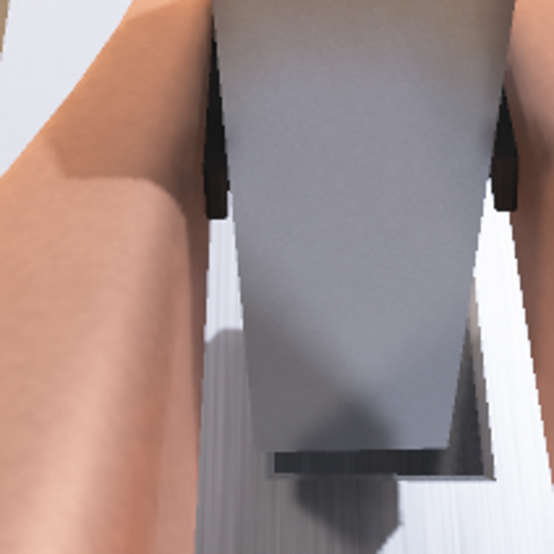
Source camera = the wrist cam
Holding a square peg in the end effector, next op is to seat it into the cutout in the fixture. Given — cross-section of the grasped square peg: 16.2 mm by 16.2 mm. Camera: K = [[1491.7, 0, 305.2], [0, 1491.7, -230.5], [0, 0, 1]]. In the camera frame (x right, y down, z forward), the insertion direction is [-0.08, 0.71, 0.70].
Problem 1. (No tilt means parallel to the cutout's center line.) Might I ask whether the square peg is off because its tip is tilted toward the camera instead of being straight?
No
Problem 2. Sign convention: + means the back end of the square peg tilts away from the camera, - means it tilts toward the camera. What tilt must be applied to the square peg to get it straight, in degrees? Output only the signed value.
+3
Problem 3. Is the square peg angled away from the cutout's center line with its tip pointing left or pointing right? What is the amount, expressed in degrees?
right, 5°
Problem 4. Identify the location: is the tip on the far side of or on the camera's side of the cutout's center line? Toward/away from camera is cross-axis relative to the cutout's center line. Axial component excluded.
camera's side
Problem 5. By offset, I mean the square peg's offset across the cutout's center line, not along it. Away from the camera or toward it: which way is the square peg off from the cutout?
toward
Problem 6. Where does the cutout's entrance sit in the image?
x=375, y=366
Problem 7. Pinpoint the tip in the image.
x=347, y=356
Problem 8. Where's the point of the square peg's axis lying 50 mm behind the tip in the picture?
x=354, y=32
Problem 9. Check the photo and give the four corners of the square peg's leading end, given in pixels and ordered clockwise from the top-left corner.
x=256, y=271, x=432, y=267, x=447, y=449, x=255, y=453
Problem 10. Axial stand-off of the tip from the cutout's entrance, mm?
5.4 mm
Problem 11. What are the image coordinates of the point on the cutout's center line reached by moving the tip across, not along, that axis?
x=382, y=340
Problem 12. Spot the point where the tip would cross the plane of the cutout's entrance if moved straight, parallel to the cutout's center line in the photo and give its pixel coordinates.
x=341, y=382
